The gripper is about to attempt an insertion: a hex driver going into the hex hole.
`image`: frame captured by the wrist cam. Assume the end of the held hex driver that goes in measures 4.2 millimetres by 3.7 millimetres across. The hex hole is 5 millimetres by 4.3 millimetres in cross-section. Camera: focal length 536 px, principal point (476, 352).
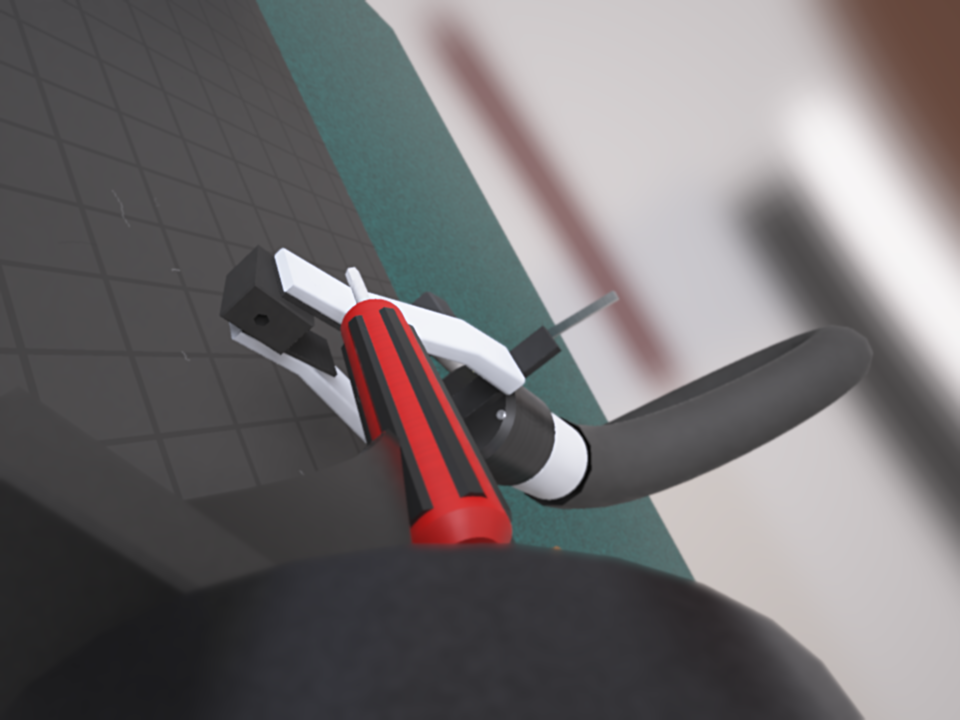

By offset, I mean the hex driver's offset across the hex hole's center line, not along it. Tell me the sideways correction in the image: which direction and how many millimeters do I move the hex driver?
Left, 28.6 mm
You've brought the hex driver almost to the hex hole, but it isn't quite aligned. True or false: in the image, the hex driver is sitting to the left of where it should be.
False
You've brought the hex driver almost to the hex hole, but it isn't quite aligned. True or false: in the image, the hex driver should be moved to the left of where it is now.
True
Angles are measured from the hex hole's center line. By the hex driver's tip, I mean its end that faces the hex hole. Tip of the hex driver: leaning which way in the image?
Left
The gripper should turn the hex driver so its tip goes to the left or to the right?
So the tip goes to the right.
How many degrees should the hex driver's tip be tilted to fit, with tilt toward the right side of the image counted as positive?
3.2°
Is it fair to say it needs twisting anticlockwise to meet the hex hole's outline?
No
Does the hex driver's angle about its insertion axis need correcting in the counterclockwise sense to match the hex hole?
No.
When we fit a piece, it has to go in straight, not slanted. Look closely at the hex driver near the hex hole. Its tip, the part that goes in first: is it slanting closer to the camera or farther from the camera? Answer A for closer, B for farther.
B
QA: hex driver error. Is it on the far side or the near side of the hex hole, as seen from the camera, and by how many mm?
Near side, 17.0 mm
